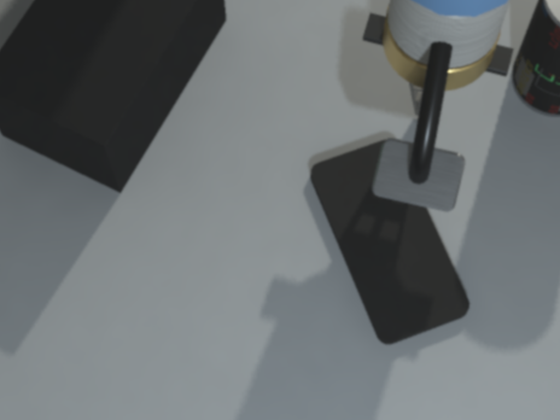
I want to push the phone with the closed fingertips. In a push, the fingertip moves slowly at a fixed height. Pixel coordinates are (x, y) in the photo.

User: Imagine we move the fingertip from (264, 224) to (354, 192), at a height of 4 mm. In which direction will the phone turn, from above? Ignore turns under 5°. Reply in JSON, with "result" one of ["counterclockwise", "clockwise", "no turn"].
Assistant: {"result": "clockwise"}
